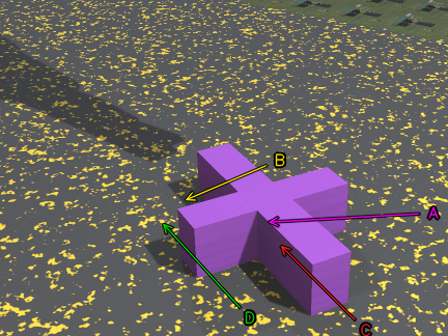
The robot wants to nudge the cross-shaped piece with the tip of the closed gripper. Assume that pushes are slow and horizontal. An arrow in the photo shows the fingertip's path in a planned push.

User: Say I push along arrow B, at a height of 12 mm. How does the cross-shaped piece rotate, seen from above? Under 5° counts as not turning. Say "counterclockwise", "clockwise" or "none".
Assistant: counterclockwise
